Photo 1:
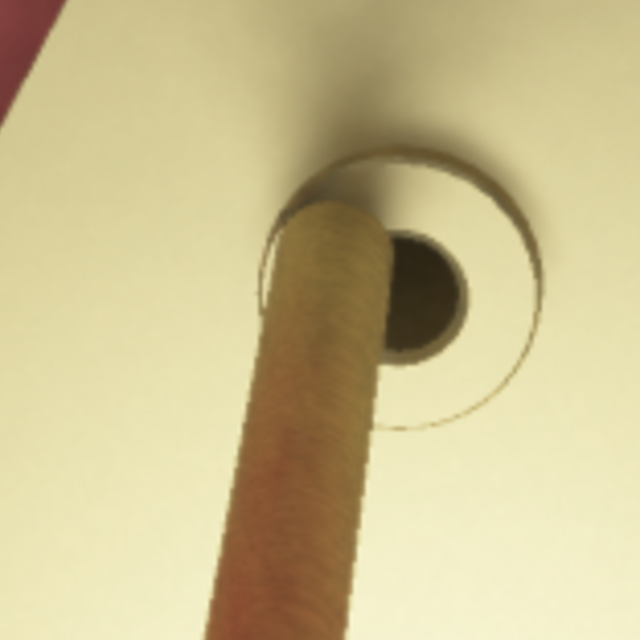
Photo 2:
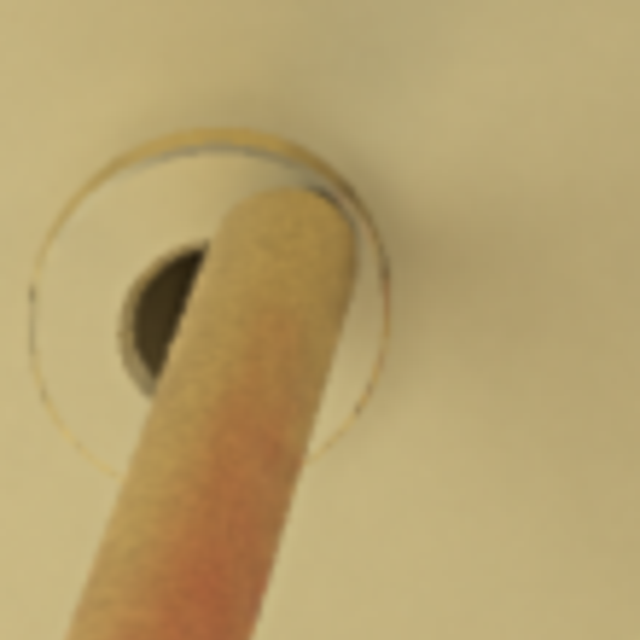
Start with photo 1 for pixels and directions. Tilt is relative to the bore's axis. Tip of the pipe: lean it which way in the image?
Right

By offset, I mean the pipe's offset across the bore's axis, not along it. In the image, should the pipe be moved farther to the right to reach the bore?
Yes

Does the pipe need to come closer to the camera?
No.

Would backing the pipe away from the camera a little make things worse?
No

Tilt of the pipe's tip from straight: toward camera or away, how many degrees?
Toward, 8.1°

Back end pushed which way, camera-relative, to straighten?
Toward the camera.
